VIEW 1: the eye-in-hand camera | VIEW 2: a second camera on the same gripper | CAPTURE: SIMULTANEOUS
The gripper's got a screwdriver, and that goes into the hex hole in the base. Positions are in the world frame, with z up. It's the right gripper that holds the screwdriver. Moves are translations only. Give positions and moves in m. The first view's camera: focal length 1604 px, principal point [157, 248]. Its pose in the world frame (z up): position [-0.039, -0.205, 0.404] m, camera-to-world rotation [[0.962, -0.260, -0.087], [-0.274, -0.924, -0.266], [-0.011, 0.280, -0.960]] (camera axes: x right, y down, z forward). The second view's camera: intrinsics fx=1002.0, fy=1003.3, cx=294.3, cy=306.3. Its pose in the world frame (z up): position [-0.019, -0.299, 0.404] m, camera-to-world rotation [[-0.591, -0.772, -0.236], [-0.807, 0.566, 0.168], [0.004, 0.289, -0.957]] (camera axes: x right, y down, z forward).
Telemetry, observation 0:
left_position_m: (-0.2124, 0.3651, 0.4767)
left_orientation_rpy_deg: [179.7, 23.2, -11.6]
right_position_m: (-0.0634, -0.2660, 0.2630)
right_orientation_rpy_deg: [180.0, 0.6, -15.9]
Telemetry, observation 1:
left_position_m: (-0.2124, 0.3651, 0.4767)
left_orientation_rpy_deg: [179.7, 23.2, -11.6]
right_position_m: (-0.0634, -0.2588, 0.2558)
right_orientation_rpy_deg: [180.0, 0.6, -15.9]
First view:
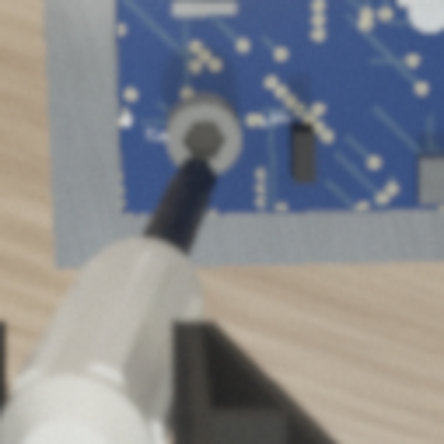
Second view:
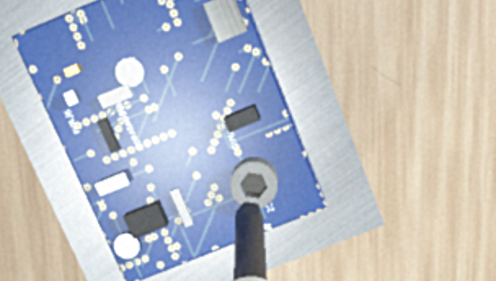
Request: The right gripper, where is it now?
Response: (-0.0634, -0.2588, 0.2558)
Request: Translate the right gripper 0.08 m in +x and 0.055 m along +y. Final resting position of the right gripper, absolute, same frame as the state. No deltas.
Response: (0.0166, -0.2038, 0.2558)
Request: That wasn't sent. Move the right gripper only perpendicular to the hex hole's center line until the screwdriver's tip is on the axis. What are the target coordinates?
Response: (-0.0620, -0.2599, 0.2558)
